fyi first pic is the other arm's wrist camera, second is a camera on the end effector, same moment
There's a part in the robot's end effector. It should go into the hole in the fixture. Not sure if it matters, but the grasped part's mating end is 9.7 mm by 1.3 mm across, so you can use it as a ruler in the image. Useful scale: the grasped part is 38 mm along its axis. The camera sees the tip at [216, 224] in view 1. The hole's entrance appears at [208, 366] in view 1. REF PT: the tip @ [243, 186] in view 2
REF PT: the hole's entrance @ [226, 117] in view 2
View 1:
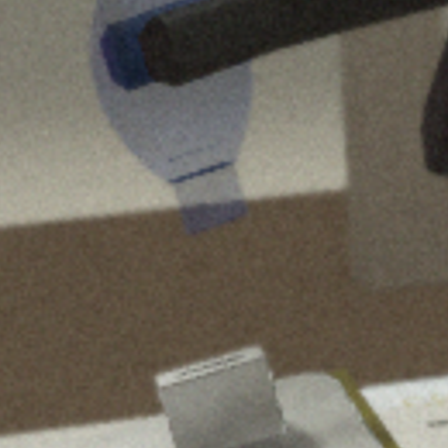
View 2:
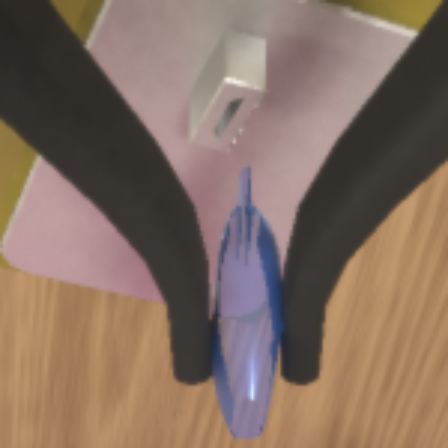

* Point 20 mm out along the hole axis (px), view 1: [168, 231]
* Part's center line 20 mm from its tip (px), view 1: [178, 86]
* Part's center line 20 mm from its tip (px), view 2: [245, 301]
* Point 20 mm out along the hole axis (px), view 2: [226, 218]
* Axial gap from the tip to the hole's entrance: 1.9 cm
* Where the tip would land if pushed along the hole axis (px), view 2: [243, 90]
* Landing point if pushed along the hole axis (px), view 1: [253, 352]
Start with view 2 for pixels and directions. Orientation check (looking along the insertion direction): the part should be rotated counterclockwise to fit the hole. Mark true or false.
False
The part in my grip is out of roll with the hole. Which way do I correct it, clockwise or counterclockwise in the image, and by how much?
Clockwise, by 18°.
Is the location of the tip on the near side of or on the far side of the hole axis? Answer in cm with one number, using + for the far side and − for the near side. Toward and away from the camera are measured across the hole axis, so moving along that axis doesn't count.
-0.6
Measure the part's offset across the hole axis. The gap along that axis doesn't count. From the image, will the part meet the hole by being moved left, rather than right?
Yes
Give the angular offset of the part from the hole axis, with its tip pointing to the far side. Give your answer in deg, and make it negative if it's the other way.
1
